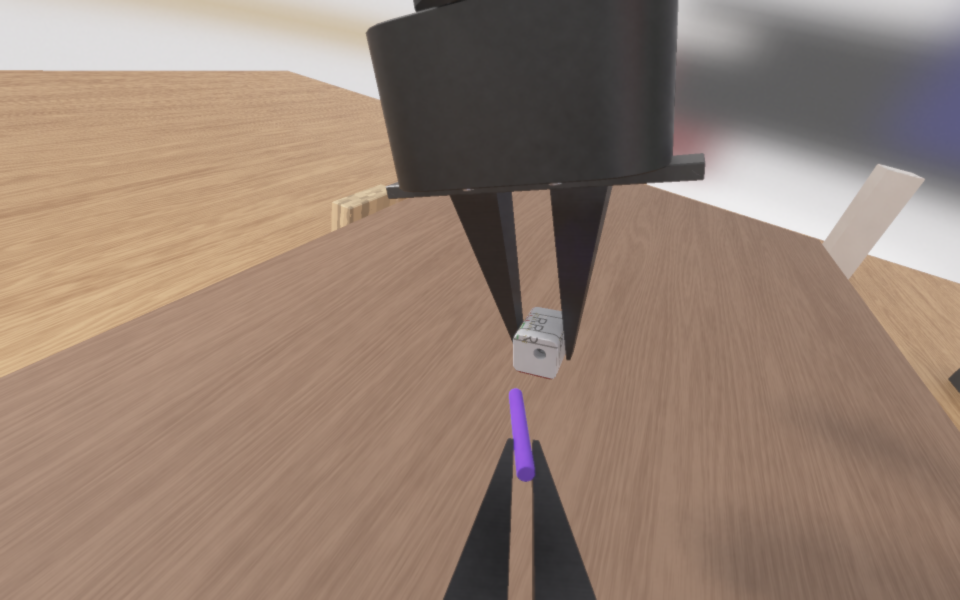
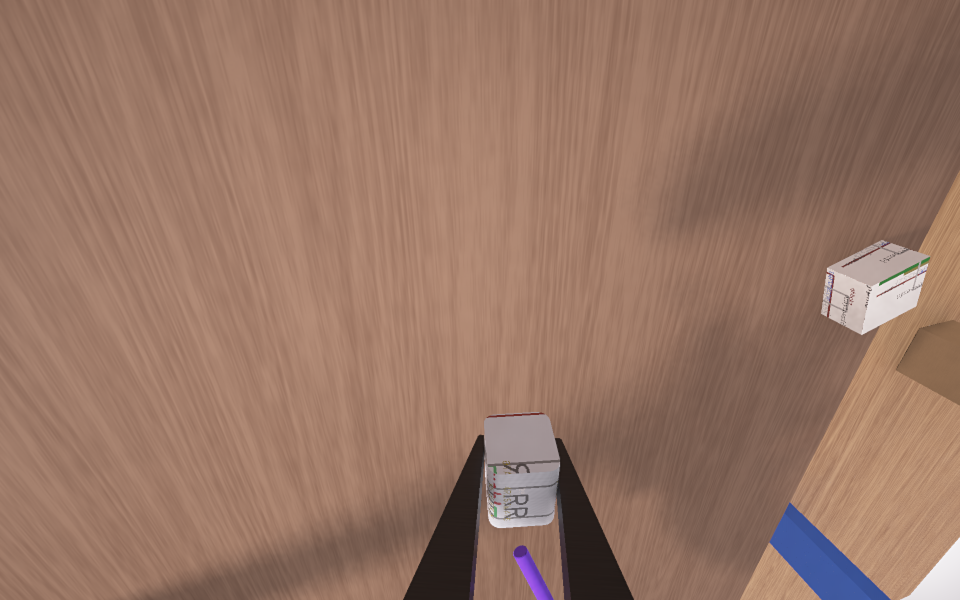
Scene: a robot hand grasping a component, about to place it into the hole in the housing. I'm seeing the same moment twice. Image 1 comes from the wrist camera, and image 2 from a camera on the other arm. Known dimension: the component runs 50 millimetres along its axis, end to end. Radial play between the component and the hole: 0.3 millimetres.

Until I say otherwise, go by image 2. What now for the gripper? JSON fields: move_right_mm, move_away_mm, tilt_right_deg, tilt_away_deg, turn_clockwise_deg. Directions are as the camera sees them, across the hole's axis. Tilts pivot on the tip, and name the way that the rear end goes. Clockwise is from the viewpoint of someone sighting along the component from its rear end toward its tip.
{"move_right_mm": 1.2, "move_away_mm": 0.4, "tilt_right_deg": -24, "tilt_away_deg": 11, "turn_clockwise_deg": 0}
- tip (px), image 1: (515, 394)
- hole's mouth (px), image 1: (539, 354)
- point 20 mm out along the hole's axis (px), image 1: (525, 381)
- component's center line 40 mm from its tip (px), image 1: (523, 454)
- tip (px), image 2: (520, 551)
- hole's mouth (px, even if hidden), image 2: (526, 501)
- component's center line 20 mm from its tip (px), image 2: (540, 590)
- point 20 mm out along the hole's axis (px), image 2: (524, 536)
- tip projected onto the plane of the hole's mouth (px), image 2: (522, 502)
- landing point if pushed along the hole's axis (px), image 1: (536, 353)
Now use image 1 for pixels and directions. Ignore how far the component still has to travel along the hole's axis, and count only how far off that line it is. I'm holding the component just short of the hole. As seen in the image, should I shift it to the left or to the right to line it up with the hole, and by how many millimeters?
To the right, 1.2 mm
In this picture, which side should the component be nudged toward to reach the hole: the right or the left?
It should be nudged toward the right.
